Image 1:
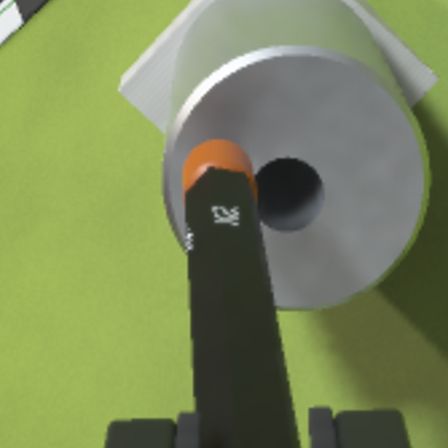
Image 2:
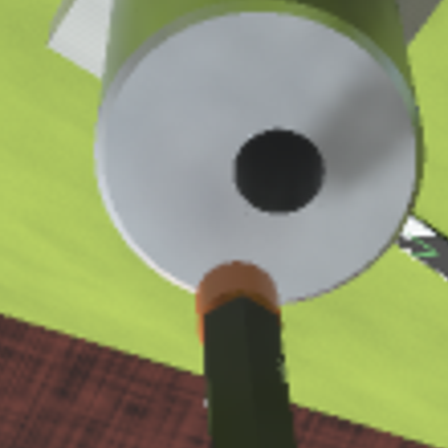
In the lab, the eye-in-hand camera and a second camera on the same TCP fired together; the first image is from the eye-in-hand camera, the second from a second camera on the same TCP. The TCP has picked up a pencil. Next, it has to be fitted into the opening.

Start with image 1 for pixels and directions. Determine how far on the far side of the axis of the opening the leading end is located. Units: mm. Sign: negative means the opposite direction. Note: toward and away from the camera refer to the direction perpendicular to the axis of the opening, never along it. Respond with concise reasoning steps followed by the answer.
Image 1: leading end at (217, 171), opening at (287, 194)
Image 2: leading end at (236, 295), opening at (279, 172)
Let g be the gap along the axis, d the offset away from image 1's camera, and s the offset to the right in image 1
s ≈ -8.4 mm
In image 1 it looks -3.9 mm out along the axis: 0.34 g + 0.94 d + 0.07 s = -3.9
In image 2 it looks 12.4 mm out along the axis: 0.42 g - 0.18 d - 0.89 s = 12.4
Solving: g = 8.8 mm, d = -6.7 mm
Answer: -6.7
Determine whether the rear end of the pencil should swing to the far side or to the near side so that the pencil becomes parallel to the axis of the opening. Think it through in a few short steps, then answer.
If it were straight, the pencil would be seen about 19° from end-on
It's seen about 22° from end-on
Its rear end leans 22 - 19 = 3° to the far side, so its leading end points to the near side
Answer: near side
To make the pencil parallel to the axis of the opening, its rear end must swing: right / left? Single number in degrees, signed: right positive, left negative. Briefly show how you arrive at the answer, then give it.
Leading end at (217, 171)
50 mm back along its center line: (243, 400)
If it were straight, that would be at (219, 373)
The difference has a component of 21.8 px right
At about 12.02 px/mm, that's 21.8 / 12.02 = 1.8 mm
Its rear end leans asin(1.8 / 50) = 2° that way, so its leading end points left
Answer: -2
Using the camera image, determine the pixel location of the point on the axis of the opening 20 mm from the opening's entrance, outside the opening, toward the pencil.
(297, 257)
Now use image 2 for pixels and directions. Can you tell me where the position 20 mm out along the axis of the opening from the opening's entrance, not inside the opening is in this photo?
(283, 259)
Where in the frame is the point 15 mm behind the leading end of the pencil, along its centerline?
(243, 361)
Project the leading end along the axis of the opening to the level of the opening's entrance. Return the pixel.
(236, 255)
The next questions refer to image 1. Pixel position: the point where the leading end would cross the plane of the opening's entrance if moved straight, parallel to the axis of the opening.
(217, 147)
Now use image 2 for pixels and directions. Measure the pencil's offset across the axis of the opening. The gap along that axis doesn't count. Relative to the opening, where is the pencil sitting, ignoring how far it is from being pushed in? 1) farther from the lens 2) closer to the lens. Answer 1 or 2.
1
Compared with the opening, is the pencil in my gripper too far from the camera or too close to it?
It's too far from the camera.
